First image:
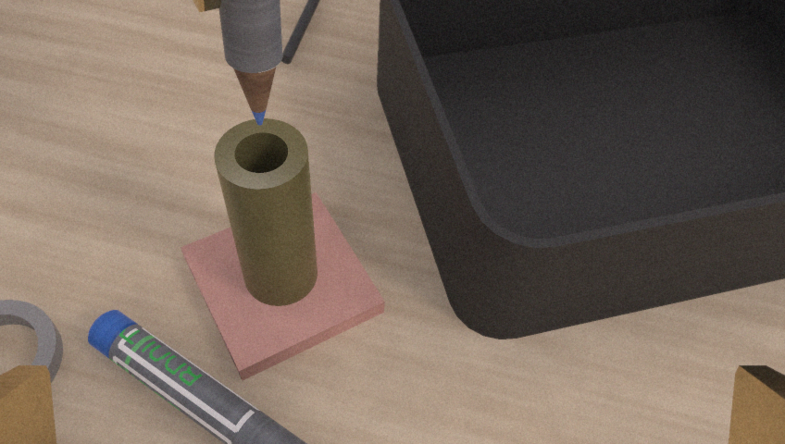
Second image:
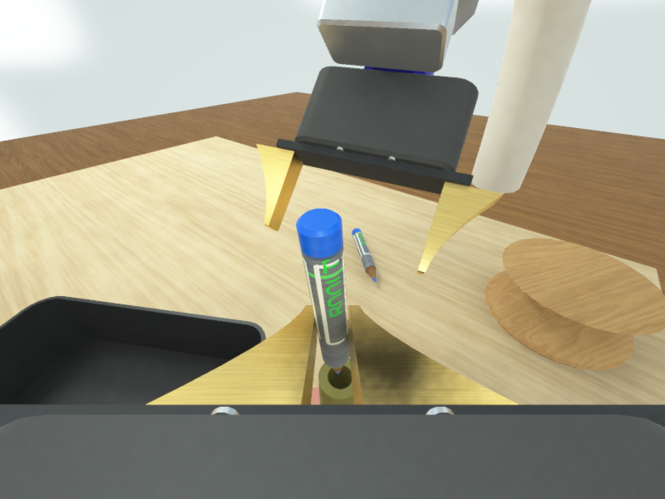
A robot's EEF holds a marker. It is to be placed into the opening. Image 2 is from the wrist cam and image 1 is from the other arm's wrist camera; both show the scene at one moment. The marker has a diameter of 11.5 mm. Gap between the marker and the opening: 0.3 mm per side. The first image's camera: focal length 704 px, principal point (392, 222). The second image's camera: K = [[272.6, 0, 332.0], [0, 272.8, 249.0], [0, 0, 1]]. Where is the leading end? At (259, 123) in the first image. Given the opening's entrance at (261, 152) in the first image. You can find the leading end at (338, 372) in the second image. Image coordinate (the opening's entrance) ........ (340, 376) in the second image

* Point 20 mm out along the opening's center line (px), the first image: (251, 87)
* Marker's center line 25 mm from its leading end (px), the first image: (251, 24)
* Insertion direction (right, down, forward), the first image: [-0.05, 0.58, 0.82]
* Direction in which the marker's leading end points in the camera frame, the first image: [-0.07, 0.66, 0.75]
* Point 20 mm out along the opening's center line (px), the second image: (340, 353)
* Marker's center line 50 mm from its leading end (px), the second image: (330, 308)
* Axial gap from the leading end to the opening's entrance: 7.2 mm
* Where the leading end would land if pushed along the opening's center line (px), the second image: (337, 380)
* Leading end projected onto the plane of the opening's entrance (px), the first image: (263, 145)
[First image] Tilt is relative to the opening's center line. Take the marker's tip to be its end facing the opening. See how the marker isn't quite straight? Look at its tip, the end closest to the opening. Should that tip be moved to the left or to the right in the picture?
Right
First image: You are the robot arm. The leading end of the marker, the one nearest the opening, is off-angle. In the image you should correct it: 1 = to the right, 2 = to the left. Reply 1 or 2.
1
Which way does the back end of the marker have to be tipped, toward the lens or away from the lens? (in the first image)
Toward the lens
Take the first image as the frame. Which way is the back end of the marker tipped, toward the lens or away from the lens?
Away from the lens
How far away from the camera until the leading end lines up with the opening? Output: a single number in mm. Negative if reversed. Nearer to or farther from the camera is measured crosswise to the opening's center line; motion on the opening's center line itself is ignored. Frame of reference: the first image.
-2.1
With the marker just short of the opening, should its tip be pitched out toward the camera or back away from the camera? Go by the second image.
Out toward the camera
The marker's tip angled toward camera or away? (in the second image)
away
